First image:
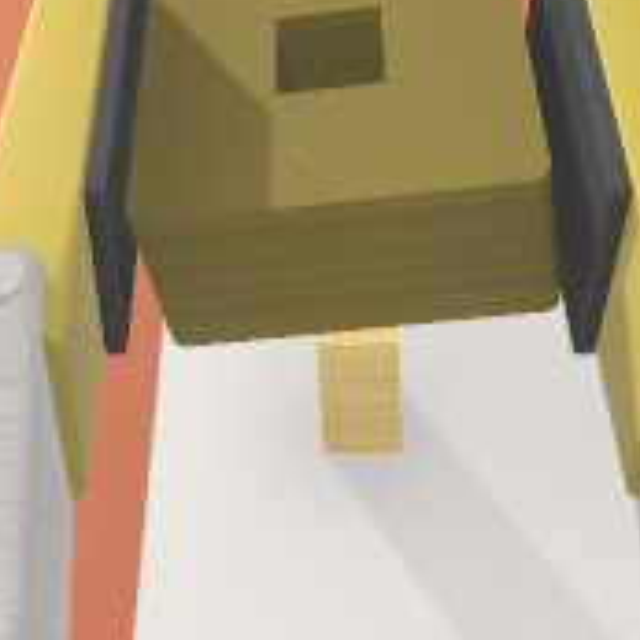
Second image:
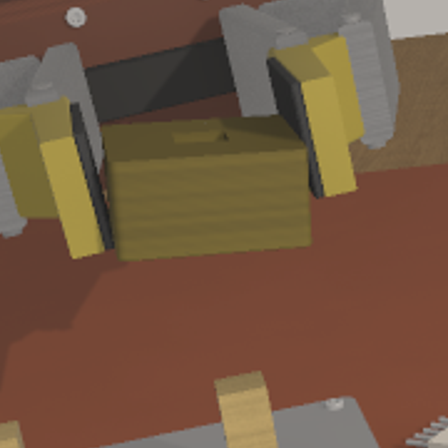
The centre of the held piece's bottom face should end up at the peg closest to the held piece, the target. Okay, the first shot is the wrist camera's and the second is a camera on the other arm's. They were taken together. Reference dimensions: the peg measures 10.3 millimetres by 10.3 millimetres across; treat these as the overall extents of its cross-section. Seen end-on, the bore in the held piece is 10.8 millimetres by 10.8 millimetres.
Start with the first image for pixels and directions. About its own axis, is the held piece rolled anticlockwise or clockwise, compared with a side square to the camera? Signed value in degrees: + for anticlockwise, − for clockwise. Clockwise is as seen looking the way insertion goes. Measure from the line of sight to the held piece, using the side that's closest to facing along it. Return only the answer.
-7
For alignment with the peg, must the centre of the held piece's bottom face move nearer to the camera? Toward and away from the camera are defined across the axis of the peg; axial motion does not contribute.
No
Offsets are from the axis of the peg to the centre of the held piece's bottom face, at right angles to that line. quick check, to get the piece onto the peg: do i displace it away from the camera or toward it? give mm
away from the camera, 6 mm
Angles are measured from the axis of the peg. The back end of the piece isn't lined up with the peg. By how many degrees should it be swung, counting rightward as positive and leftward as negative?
+7°
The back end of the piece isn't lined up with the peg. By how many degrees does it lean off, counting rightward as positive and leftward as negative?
-7°
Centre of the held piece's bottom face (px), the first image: (356, 177)
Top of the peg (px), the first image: (357, 307)
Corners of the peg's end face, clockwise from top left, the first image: (316, 274), (396, 272), (400, 342), (316, 343)
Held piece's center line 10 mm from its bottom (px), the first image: (343, 115)
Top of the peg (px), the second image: (239, 383)
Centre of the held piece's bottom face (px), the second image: (207, 231)
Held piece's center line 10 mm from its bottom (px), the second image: (203, 183)
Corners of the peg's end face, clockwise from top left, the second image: (213, 380), (260, 370), (266, 386), (218, 396)
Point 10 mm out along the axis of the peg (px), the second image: (231, 339)
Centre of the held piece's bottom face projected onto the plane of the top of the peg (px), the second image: (235, 374)
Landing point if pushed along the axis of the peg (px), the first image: (361, 349)
